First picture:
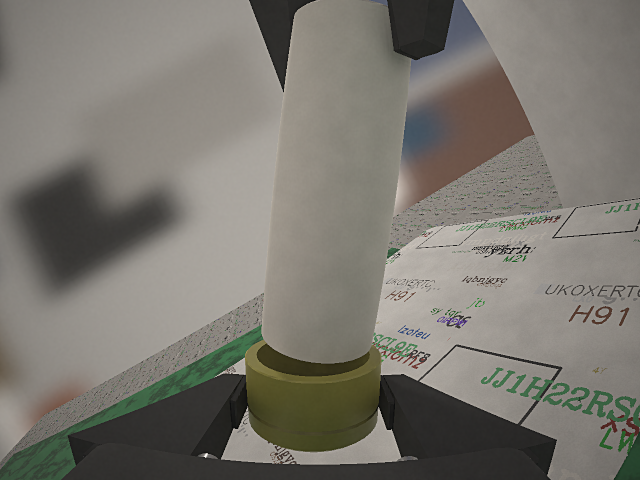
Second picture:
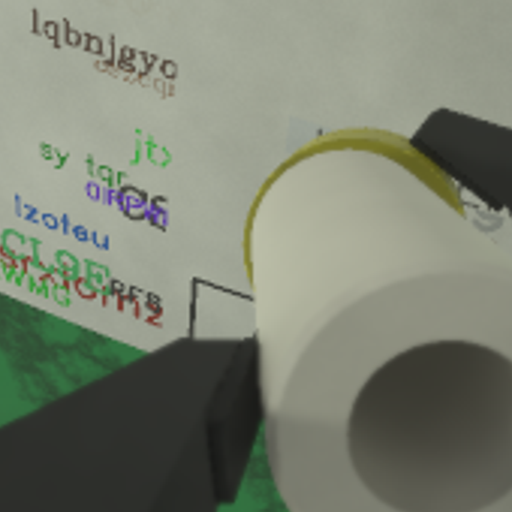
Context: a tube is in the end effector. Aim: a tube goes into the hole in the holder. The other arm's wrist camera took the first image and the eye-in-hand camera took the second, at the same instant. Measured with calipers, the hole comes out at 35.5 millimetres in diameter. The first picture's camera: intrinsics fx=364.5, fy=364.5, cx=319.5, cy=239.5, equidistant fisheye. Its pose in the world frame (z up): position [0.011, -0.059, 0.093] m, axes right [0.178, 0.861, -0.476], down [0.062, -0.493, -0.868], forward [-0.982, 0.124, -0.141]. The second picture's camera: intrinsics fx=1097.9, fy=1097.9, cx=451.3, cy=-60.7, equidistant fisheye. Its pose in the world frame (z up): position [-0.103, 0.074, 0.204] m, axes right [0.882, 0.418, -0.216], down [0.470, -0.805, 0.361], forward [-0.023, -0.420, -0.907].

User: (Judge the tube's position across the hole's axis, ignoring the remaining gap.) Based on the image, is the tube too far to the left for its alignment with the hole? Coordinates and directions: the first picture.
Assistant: No
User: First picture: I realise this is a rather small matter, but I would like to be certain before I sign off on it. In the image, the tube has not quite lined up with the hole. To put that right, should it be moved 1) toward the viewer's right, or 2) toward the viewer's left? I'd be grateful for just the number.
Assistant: 2
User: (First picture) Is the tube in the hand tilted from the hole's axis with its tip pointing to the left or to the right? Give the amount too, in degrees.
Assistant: Left, 6°
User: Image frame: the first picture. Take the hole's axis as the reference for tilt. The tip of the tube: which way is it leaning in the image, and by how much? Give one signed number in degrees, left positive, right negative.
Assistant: 6°
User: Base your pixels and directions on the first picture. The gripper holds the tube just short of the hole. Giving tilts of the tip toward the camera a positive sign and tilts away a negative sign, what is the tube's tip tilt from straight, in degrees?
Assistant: -8°
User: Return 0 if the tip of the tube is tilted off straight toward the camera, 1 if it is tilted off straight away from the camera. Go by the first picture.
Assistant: 1
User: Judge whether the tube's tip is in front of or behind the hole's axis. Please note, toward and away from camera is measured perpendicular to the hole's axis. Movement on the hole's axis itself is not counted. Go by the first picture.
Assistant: Behind
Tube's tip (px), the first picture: (317,334)
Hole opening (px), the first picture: (313,353)
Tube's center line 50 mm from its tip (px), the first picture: (336,174)
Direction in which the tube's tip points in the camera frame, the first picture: [-0.11, 0.97, 0.20]
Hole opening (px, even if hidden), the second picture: (355,250)
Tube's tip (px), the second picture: (347,244)
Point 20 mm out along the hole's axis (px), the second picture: (347,274)
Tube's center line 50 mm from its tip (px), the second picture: (383,313)
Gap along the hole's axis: 5.4 mm
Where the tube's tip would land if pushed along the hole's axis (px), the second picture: (349,238)
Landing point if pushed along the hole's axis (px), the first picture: (316,350)
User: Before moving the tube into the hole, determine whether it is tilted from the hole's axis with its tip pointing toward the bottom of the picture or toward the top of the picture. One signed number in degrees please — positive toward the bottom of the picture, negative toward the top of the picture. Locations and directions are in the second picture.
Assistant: 0
